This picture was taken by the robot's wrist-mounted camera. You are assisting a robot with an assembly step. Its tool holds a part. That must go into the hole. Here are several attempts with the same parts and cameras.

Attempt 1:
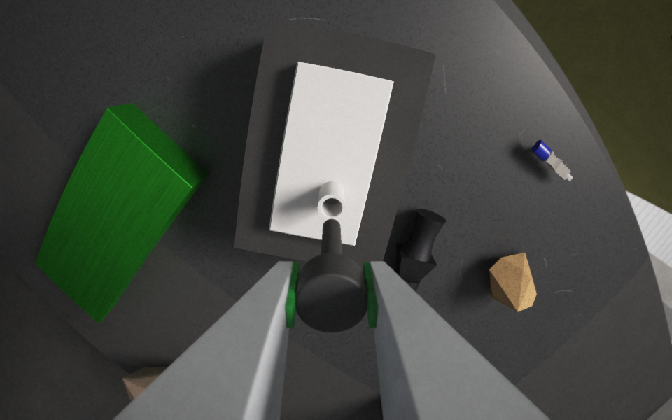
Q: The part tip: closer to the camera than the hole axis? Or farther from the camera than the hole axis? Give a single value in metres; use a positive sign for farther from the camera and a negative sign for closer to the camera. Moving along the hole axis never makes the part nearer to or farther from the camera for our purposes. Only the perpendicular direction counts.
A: 0.0000
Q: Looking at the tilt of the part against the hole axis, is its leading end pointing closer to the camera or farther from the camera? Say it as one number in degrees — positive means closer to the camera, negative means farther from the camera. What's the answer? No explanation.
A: 0
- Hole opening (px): (331, 207)

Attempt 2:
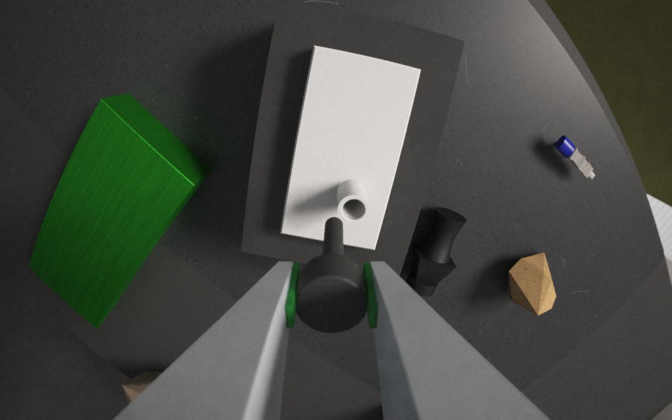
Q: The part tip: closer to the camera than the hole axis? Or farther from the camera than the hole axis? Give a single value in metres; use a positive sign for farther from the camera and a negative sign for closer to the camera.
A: 0.0037
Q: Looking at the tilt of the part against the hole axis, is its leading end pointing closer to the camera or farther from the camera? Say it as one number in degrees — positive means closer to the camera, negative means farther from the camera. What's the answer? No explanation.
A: 0
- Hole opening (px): (353, 210)

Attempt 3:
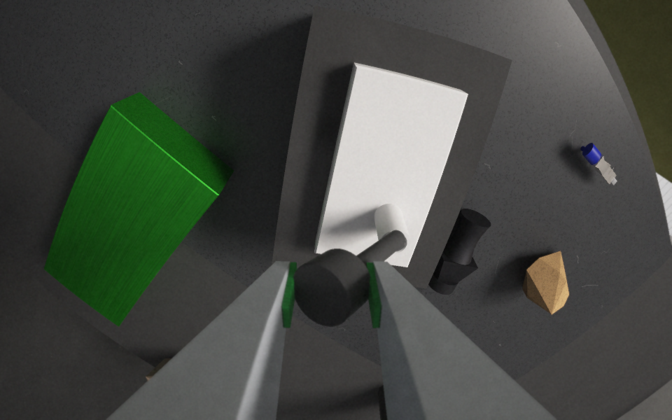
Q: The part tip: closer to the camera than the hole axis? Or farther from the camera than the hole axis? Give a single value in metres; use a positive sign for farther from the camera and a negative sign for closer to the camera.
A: -0.0039
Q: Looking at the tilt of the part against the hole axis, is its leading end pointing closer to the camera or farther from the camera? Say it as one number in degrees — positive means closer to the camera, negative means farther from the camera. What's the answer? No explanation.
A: -23
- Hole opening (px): (395, 243)

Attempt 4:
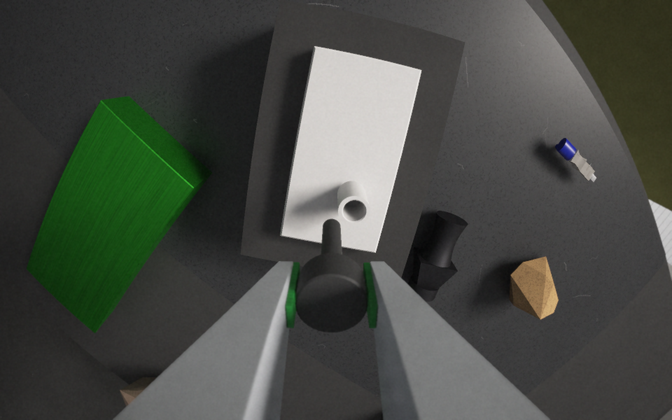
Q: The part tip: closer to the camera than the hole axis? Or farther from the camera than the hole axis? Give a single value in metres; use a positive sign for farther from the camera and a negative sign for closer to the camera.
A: 0.0047
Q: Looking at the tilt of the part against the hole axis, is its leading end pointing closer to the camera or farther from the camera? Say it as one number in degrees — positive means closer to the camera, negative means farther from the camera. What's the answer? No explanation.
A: 0
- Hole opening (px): (354, 211)

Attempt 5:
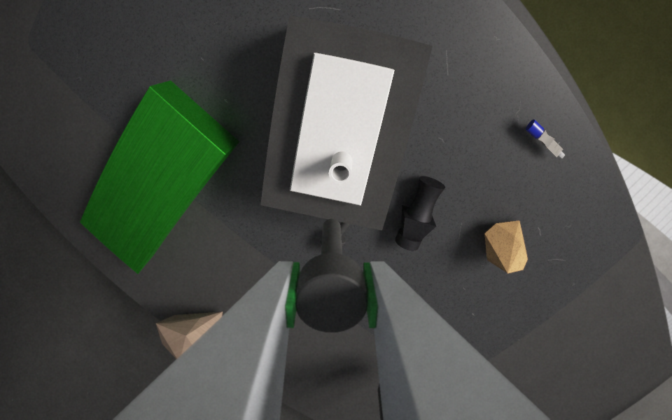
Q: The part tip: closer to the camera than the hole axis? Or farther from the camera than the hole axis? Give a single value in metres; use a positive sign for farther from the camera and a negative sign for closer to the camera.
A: -0.0016
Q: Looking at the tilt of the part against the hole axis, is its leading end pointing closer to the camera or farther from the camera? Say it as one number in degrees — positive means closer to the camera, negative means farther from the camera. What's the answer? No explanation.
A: -6
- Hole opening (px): (340, 173)

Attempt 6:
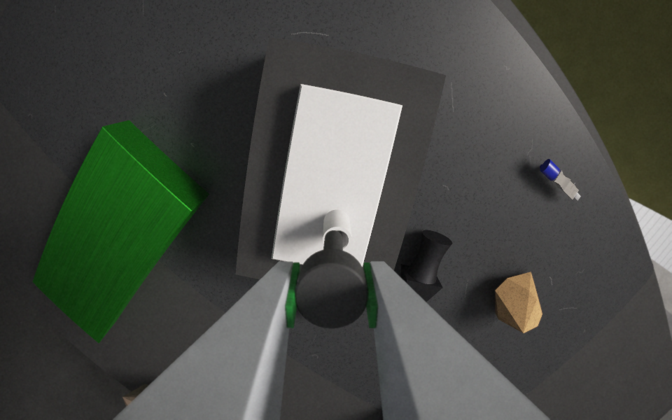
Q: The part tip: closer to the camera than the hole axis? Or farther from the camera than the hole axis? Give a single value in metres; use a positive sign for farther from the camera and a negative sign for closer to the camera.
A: -0.0058
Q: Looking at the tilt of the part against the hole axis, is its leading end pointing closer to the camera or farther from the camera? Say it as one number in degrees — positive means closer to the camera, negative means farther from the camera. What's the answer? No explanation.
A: -7
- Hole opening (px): (337, 240)

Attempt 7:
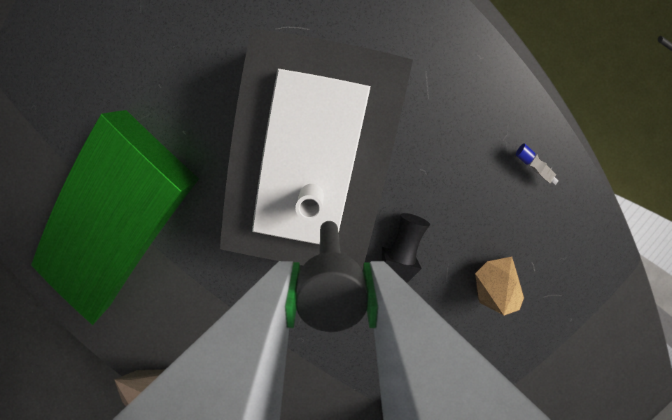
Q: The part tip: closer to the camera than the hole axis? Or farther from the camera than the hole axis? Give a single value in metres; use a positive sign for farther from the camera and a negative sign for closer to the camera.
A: -0.0015
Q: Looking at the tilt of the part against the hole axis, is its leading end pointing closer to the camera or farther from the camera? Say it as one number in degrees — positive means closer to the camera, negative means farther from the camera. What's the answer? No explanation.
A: 0
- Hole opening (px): (309, 208)
